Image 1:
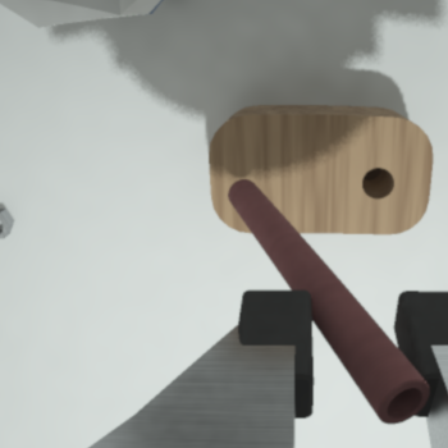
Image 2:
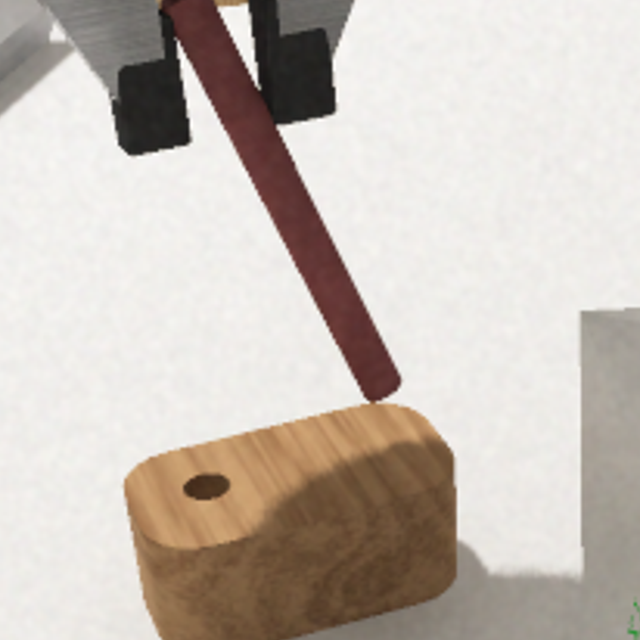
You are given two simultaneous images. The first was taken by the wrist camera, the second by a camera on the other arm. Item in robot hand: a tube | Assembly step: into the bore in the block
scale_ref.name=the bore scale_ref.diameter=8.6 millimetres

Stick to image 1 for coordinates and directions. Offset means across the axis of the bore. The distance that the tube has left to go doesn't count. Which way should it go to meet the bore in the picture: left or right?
Right

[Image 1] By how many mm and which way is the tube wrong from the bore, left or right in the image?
34.0 mm left

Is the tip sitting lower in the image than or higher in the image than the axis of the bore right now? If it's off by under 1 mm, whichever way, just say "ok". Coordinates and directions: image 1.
ok

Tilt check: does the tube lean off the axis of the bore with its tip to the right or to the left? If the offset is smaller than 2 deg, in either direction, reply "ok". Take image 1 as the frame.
left

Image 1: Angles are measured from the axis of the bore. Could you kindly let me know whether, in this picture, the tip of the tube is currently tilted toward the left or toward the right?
The tip is tilted toward the left.

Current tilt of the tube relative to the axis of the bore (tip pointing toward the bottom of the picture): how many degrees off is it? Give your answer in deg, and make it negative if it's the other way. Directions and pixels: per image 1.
-4.7

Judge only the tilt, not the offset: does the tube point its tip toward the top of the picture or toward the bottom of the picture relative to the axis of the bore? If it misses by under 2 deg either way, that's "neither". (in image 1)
up
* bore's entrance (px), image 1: [378, 183]
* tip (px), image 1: [243, 193]
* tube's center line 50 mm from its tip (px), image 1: [326, 300]
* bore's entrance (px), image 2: [206, 486]
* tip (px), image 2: [382, 387]
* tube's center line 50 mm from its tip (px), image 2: [255, 138]
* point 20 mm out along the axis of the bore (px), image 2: [192, 386]
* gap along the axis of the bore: 11.1 mm
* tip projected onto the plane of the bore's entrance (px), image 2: [385, 441]
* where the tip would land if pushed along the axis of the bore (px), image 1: [247, 182]
